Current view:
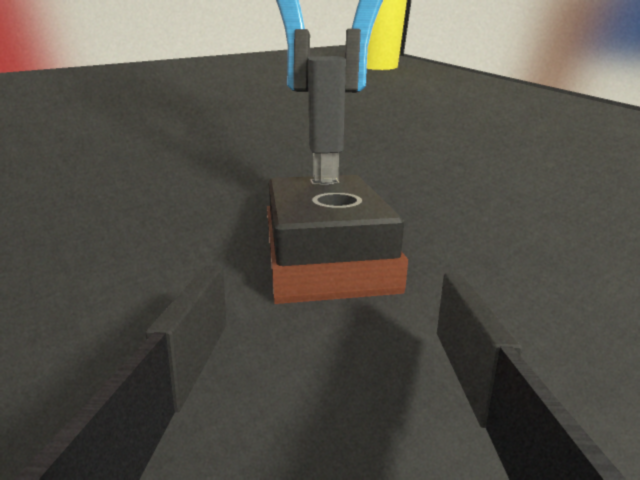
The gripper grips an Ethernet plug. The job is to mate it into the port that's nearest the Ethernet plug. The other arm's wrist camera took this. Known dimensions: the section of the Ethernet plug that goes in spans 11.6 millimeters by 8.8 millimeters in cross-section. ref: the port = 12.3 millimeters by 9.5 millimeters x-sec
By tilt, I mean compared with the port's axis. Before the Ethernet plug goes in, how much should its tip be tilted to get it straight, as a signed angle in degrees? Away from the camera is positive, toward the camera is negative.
-8°

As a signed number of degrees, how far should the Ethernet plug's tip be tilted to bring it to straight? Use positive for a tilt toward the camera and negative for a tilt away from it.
+8°

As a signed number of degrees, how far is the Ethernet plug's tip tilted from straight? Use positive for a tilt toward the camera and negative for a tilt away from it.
-8°
